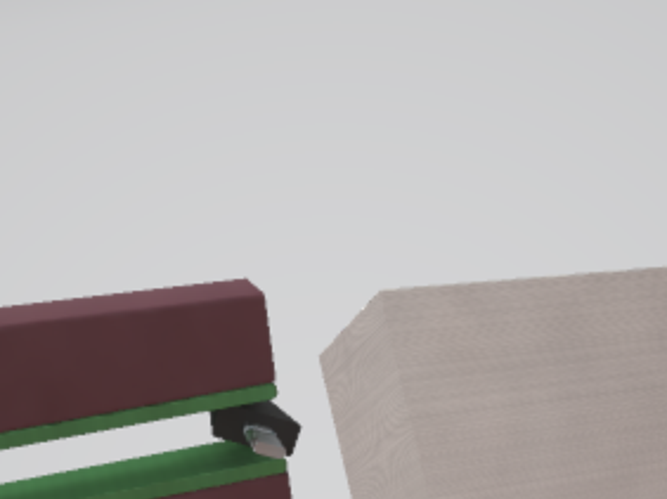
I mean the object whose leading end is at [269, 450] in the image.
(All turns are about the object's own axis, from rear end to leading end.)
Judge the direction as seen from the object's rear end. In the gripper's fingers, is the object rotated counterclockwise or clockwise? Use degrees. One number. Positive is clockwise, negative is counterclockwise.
-26

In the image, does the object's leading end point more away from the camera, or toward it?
Toward

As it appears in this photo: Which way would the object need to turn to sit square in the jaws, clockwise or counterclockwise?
Counterclockwise
